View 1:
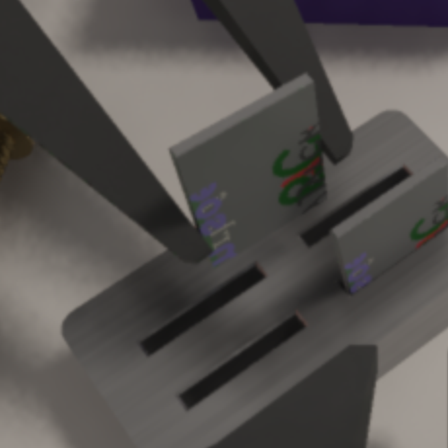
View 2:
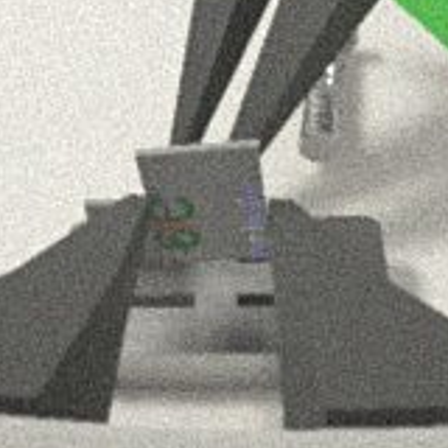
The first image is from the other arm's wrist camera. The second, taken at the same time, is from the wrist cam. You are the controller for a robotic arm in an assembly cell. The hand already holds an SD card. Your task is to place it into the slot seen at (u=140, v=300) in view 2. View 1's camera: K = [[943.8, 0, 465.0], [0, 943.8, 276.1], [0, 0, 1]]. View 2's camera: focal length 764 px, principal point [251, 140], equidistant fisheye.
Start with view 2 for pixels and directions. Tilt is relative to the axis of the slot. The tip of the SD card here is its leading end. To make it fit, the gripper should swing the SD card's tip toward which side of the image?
Left
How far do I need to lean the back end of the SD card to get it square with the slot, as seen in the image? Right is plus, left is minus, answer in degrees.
4°
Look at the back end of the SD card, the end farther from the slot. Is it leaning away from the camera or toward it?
Away
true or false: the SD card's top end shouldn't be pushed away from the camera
true
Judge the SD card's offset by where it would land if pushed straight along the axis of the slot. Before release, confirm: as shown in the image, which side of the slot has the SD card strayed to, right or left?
Right
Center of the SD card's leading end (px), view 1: [268, 229]
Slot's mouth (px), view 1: [356, 204]
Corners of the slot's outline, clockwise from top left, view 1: [298, 234], [402, 165], [413, 176], [308, 246]
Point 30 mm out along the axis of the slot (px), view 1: [336, 109]
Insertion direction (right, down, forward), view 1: [0.01, 0.47, 0.88]
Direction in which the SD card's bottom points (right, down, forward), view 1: [-0.06, 0.50, 0.87]
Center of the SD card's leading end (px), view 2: [217, 257]
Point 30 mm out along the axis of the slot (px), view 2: [120, 210]
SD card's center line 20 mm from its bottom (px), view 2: [204, 192]
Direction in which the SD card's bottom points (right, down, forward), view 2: [0.10, 0.77, 0.63]
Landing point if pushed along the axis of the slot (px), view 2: [221, 294]
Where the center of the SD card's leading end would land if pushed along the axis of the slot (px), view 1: [282, 264]
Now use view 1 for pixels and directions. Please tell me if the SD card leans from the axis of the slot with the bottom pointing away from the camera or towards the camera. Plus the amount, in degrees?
1° towards
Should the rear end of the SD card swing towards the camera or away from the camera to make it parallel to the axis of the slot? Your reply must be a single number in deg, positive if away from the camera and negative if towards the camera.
-1
